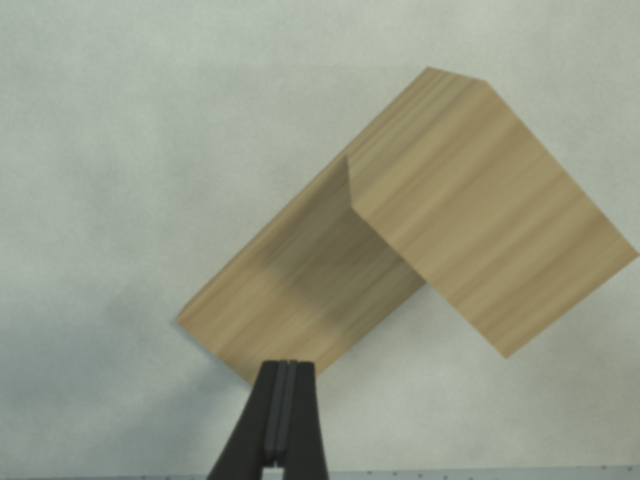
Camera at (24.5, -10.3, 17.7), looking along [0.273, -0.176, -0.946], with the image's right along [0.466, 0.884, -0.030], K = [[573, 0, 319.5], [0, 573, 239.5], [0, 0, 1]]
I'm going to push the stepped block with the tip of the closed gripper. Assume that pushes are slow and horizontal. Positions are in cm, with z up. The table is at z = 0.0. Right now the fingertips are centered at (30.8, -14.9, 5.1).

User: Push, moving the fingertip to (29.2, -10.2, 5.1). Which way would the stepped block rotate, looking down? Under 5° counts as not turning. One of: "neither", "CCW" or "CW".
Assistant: neither

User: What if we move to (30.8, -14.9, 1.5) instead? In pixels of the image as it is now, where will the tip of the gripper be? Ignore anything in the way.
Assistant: (298, 305)

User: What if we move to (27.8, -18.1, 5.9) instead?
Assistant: (101, 340)

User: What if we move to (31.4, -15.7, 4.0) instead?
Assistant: (276, 377)
